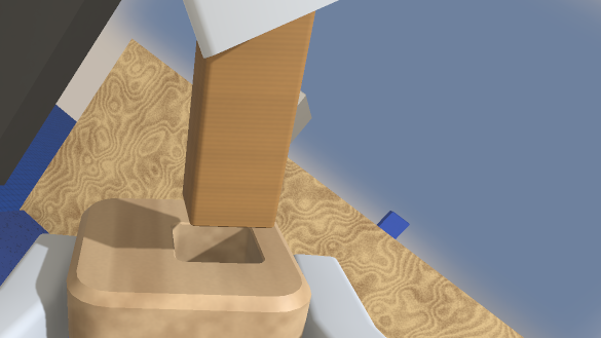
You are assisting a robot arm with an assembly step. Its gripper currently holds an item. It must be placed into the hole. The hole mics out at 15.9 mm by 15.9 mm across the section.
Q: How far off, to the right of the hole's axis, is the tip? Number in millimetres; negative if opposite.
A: 1.2
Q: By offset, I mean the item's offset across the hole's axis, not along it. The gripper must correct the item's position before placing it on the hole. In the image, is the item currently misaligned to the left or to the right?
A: To the right
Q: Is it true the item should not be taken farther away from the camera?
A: No
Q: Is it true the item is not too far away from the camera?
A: Yes
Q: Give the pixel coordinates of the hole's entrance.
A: (215, 241)
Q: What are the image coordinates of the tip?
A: (225, 209)
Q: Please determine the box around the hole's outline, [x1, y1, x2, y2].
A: [171, 222, 265, 263]
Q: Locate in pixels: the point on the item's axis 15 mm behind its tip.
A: (237, 125)
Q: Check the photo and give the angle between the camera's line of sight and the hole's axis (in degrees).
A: 63
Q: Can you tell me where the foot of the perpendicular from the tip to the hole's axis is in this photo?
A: (220, 196)
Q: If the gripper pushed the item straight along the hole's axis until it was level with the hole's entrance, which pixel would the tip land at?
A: (219, 256)
